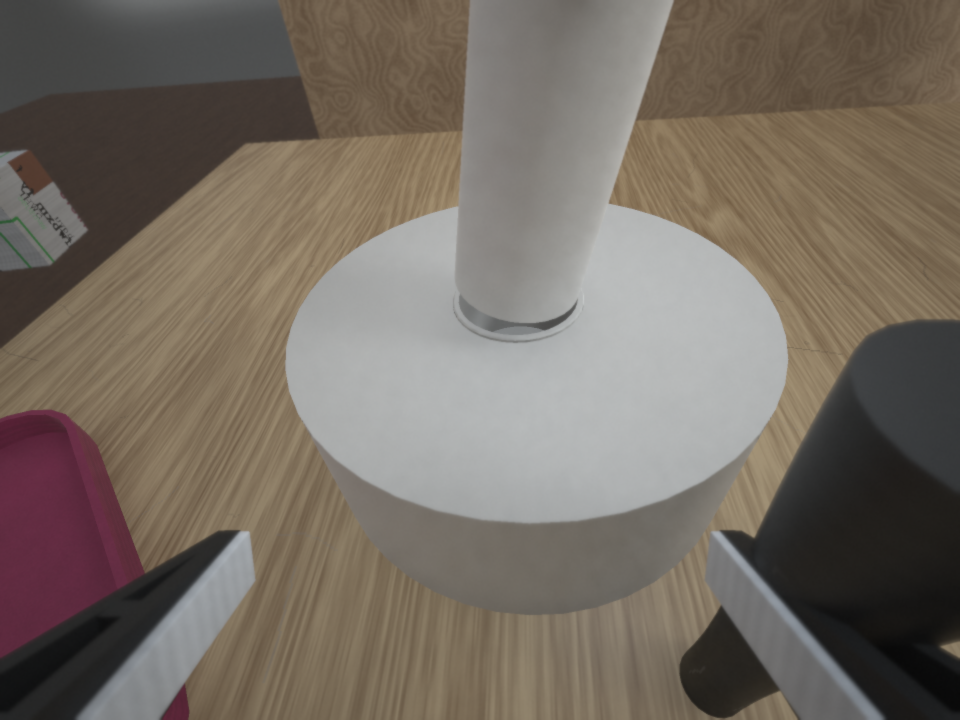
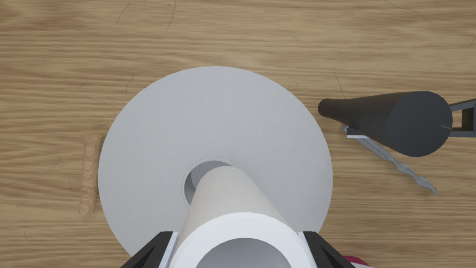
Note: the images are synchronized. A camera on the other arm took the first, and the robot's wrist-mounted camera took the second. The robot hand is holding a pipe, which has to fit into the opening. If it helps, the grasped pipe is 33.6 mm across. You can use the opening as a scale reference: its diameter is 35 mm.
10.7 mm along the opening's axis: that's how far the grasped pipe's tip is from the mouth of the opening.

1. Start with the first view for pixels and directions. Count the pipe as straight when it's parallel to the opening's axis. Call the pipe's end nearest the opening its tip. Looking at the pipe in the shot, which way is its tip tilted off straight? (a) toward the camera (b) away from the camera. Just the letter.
b
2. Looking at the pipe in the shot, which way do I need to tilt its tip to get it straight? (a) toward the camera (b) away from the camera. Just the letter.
a
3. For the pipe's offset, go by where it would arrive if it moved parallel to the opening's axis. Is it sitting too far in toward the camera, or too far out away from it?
Too far in toward the camera
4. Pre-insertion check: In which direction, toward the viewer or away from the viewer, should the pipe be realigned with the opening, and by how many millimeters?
Away from the viewer, 7 mm
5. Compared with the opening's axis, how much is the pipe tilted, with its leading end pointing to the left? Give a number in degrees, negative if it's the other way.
10
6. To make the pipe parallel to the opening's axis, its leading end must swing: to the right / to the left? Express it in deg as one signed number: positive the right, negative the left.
10
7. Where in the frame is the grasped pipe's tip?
[517, 279]
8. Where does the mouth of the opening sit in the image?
[517, 296]
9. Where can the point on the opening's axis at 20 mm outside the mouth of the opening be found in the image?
[516, 234]
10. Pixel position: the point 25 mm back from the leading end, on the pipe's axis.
[533, 192]
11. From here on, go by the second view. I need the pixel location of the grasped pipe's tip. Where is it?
[226, 196]
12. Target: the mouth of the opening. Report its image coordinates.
[214, 189]
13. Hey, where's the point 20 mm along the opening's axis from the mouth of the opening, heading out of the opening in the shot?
[211, 204]
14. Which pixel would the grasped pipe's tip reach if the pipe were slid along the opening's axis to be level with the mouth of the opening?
[226, 189]
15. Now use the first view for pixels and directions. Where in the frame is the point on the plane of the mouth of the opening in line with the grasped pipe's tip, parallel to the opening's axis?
[517, 311]
